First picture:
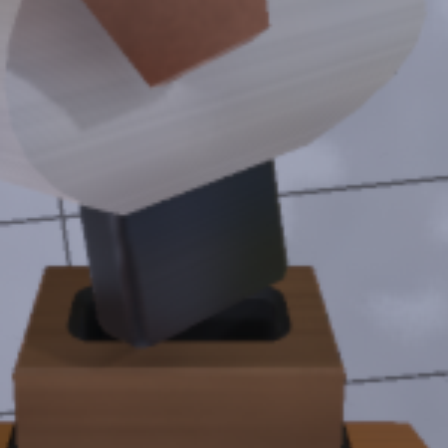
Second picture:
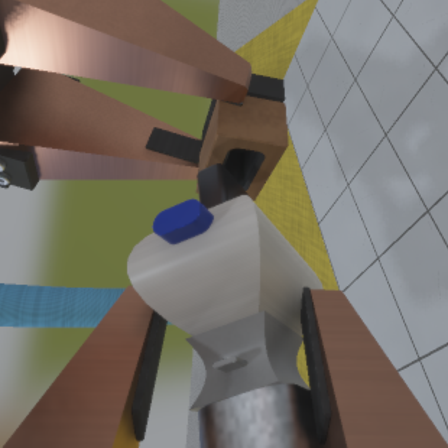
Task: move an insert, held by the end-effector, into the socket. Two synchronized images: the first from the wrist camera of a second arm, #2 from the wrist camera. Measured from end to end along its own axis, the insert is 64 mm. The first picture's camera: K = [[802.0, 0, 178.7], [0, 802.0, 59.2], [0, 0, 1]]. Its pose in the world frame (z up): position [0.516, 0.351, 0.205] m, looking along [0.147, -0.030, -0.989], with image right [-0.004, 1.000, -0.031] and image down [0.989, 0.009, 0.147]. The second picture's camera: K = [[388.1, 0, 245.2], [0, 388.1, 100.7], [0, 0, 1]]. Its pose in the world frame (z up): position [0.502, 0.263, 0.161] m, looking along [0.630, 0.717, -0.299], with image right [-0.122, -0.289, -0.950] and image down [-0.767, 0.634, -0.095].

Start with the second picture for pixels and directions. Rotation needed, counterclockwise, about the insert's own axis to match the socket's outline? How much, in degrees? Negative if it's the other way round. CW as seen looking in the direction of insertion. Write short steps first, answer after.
Across its tip, its midline runs from (212, 189) to (236, 179)
Matched to the socket, that would run from (211, 184) to (236, 185)
So it's rolled about 39° counterclockwise
Final answer: -39

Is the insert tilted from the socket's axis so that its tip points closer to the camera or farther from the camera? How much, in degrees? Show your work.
If it were straight, the insert would be seen about 61° from end-on
It's seen about 55° from end-on
Its rear end leans 61 - 55 = 6° closer to the camera, so its tip points farther from the camera
Final answer: Farther, 6°

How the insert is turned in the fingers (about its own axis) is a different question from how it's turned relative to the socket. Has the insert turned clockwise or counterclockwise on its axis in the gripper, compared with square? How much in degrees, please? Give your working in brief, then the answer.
Across its tip, its midline runs from (212, 189) to (236, 179)
Square in the fingers, that would run from (211, 186) to (237, 183)
So it's rolled about 26° counterclockwise
Final answer: Counterclockwise, 26°

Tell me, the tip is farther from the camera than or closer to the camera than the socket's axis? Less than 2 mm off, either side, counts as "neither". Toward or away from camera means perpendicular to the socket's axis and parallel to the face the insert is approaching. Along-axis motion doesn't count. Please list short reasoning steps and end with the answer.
The second picture: tip at (224, 184), socket at (238, 172)
The first picture: tip at (198, 300), socket at (179, 311)
Let g be the gap along the axis, d the offset away from the second picture's camera, and s the offset to the right in the second picture
s ≈ -3.5 mm
In the second picture it looks 3.3 mm out along the axis: 0.85 g + 0.52 d + 0.01 s = 3.3
In the first picture it looks 1.8 mm across the axis (right is positive): 0.98 d - 0.21 s = 1.8
Solving: g = 3.3 mm, d = 1.1 mm
Final answer: neither
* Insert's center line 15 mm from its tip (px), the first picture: (174, 145)
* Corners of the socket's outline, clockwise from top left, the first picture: (84, 289), (273, 289), (282, 335), (75, 335)
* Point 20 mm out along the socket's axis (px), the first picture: (179, 120)
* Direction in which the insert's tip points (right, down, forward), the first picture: [0.15, 0.98, 0.13]
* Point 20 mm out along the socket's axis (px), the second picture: (236, 248)
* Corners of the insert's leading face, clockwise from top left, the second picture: (195, 172), (220, 161), (249, 195), (227, 205)
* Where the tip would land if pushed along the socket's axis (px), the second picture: (224, 173)
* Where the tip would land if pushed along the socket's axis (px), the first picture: (198, 331)
